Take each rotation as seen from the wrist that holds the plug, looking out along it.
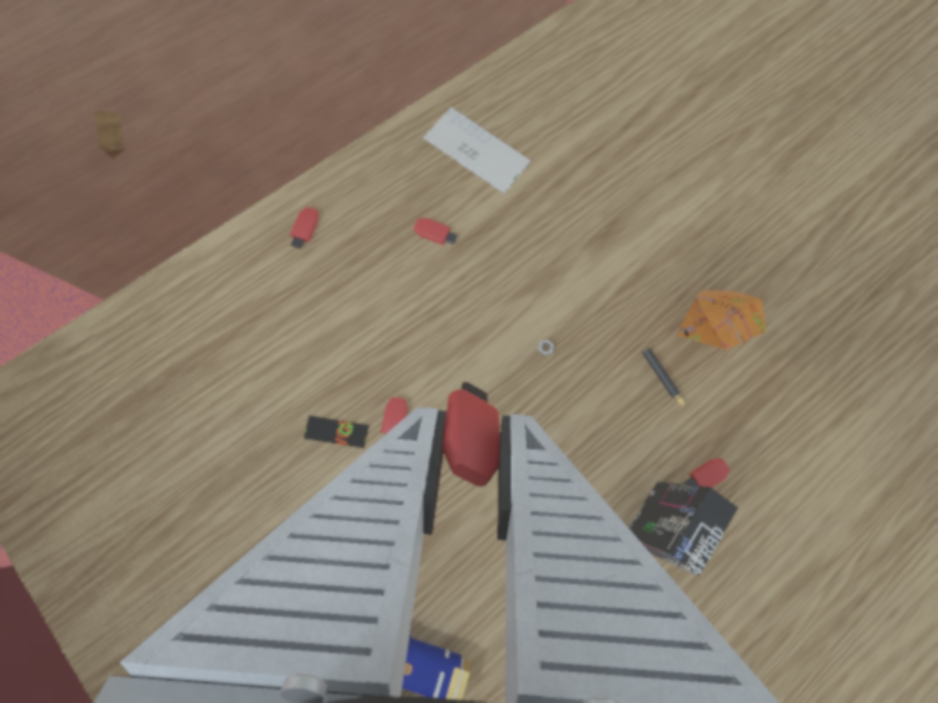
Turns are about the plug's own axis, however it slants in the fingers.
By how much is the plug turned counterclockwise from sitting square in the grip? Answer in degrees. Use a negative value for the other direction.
-31
